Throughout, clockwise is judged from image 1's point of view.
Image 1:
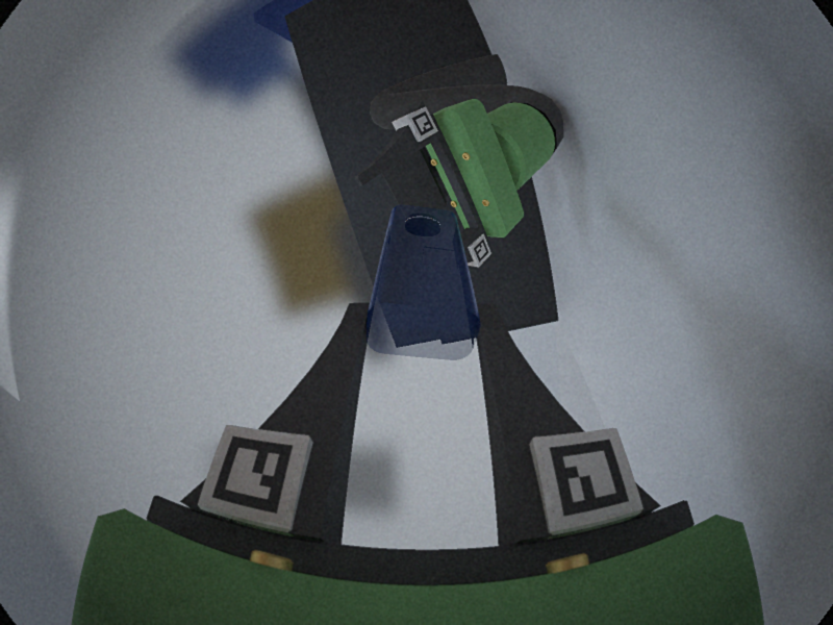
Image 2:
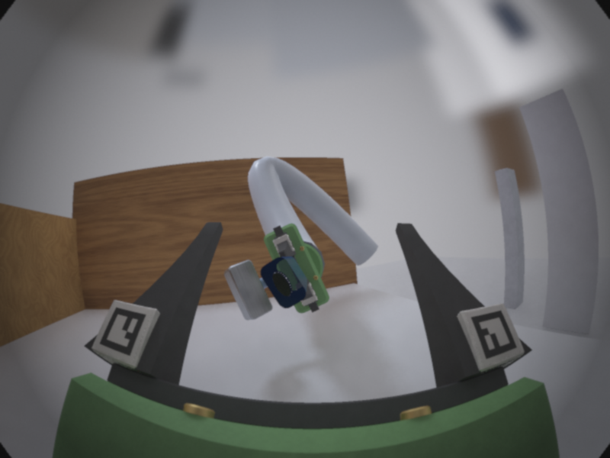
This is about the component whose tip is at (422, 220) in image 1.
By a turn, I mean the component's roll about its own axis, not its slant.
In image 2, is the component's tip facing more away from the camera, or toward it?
Toward
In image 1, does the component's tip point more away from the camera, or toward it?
Away
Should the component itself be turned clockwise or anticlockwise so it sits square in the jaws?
Anticlockwise
